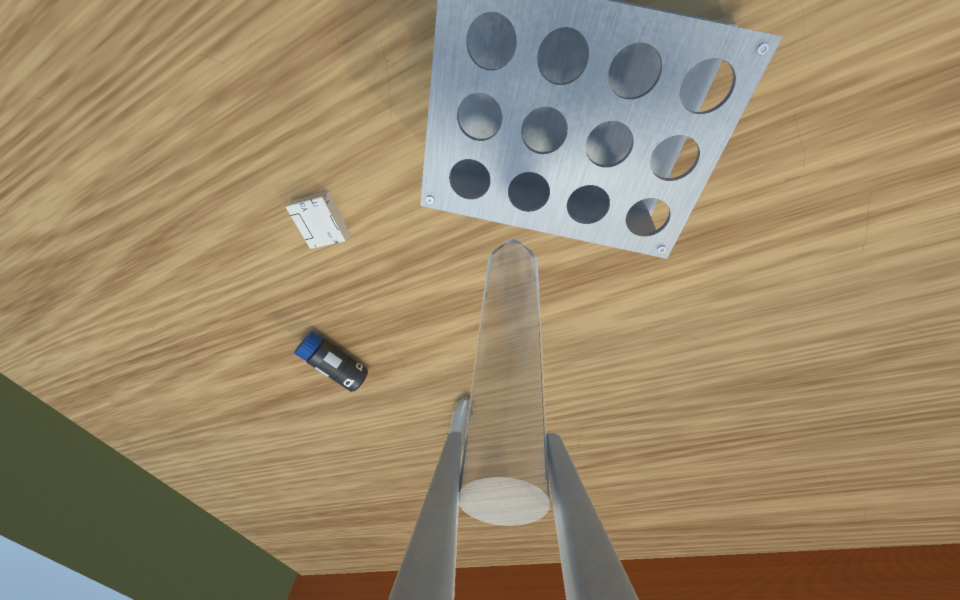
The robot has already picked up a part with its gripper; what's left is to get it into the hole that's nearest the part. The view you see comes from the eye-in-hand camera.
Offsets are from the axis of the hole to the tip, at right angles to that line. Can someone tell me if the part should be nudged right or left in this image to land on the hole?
It should be nudged right.
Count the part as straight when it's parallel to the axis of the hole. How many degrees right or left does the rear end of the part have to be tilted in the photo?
3° left.
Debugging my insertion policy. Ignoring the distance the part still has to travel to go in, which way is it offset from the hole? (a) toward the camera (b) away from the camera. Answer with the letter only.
b
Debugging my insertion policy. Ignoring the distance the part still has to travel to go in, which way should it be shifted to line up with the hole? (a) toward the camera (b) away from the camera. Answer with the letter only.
a
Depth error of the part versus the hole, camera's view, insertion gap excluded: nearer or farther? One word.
farther
